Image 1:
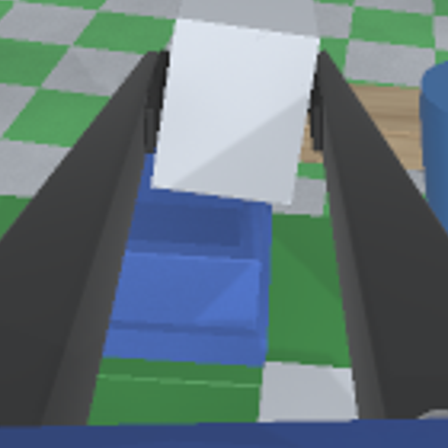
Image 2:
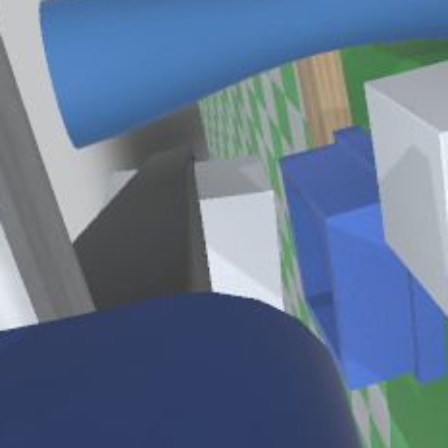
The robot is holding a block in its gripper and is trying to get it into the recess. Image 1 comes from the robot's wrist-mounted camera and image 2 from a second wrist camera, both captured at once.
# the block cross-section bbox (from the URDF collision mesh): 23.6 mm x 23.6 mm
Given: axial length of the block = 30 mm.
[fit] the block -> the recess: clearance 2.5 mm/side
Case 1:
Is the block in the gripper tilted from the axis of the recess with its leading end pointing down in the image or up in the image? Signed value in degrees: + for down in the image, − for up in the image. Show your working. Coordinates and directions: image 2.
Leading end at x=272, y=230
10 mm back along its center line: x=220, y=236
If it were straight, that would be at x=221, y=243
The difference has a component of 6.4 px up in the image
At about 5.28 px/mm, that's 6.4 / 5.28 = 1.2 mm
Its rear end leans asin(1.2 / 10) = 7° that way, so its leading end points down in the image
Answer: 7

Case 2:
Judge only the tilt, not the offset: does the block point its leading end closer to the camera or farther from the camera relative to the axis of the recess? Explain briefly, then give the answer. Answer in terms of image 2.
If it were straight, the block would be seen about 83° from end-on
It's seen about 86° from end-on
Its rear end leans 86 - 83 = 3° farther from the camera, so its leading end points closer to the camera
Answer: closer

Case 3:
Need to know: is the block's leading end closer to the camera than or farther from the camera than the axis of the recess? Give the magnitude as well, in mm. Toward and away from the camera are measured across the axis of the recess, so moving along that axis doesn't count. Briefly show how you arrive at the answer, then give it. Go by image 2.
Image 2: leading end at x=272, y=230, recess at x=313, y=268
Image 1: leading end at x=223, y=164, recess at x=165, y=192
Let g be the gap along the axis, d the offset away from image 2's camera, and s the offset downward in image 2
s ≈ -9.2 mm
In image 2 it looks 5.6 mm out along the axis: 0.99 g + 0.16 d + 0.01 s = 5.6
In image 1 it looks 4.8 mm out along the axis: 0.84 g + 0.51 d - 0.19 s = 4.8
Solving: g = 6.5 mm, d = -4.7 mm
Answer: 4.7 mm closer

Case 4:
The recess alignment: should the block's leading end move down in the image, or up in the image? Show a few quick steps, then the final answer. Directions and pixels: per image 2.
Leading end at x=272, y=230, recess at x=313, y=268
Gap along the axis ≈ 6.4 mm
Pushed straight in, it lands at x=305, y=221
Its miss has a component of 47.5 px up in the image
Scale that way ≈ 5.18 px/mm
Offset = 47.5 / 5.18 = 9.2 mm
Answer: down

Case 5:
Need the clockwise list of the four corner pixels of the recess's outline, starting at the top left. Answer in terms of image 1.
x=100, y=145, x=248, y=154, x=240, y=246, x=68, y=235

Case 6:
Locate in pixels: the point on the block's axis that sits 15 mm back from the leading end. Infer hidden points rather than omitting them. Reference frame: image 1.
x=236, y=85

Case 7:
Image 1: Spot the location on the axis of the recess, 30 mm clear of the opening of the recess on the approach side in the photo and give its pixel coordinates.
x=171, y=39

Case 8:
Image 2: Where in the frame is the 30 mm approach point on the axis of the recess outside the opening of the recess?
x=162, y=306

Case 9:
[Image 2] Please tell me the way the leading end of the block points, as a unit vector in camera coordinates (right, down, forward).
[0.98, -0.13, -0.12]

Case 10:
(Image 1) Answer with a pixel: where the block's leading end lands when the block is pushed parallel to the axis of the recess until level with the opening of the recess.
x=221, y=195

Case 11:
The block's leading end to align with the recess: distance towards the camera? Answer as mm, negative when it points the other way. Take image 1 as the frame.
-0.6

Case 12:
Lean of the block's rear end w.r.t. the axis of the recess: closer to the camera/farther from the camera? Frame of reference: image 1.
farther

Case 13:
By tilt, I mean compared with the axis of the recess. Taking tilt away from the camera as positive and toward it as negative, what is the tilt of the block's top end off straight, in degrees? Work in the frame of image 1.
+5°
